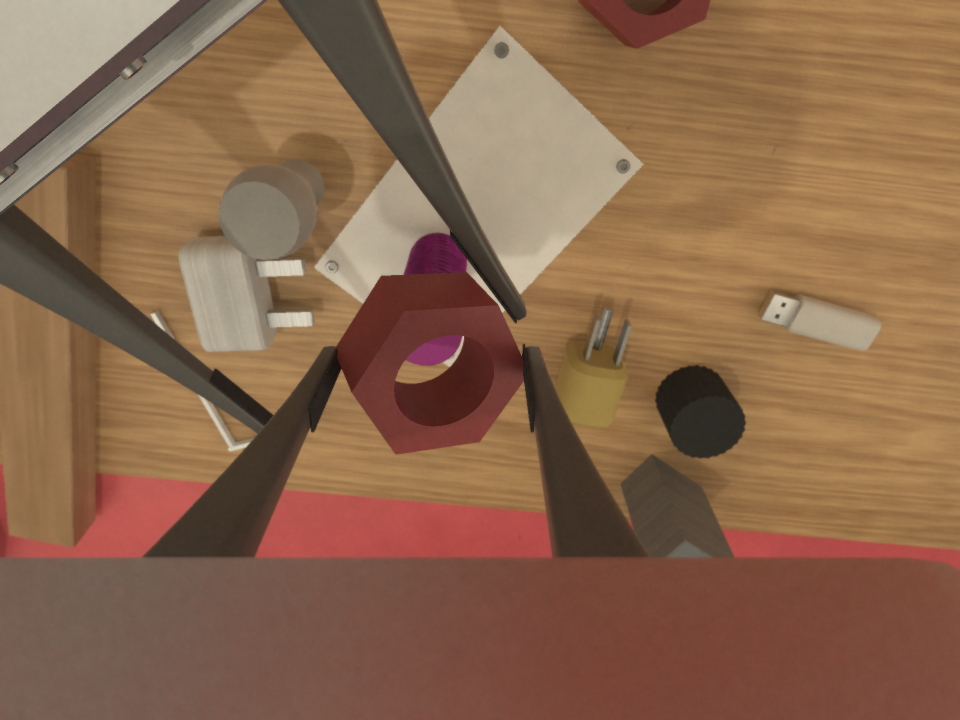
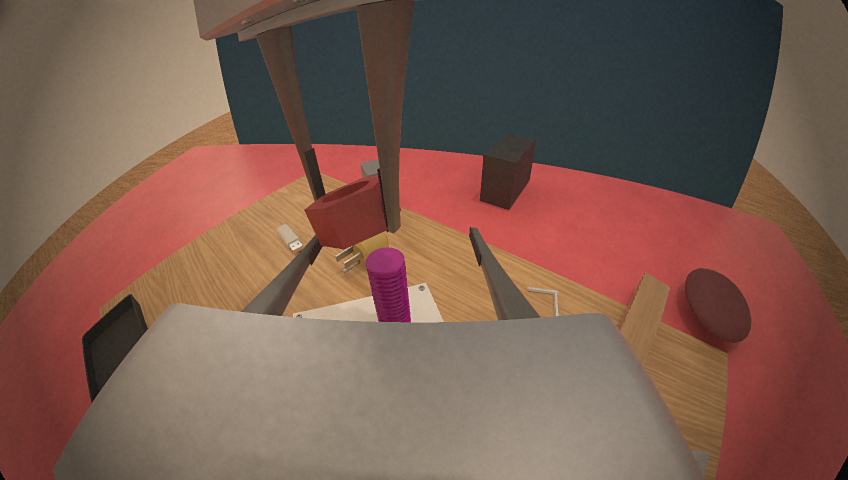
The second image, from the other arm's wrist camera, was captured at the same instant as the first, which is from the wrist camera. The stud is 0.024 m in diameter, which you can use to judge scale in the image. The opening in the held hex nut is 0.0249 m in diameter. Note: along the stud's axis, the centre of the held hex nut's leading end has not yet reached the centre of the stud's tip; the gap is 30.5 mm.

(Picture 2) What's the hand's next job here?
Swing the held hex nut's back end 13 deg right and 18 deg towards the camera, pivoting on its leading end. Shift the held hex nut 1.0 cm right and 0.8 cm away from the camera. Then guide it straight on.
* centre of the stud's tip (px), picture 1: (425, 334)
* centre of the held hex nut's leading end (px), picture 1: (419, 342)
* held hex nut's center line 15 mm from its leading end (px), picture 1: (438, 371)
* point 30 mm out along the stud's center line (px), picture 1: (416, 382)
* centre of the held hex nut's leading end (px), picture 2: (361, 228)
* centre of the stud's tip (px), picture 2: (384, 259)
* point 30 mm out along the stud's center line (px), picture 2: (378, 217)
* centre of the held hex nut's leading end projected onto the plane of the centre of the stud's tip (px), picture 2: (370, 271)
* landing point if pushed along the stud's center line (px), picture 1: (428, 297)
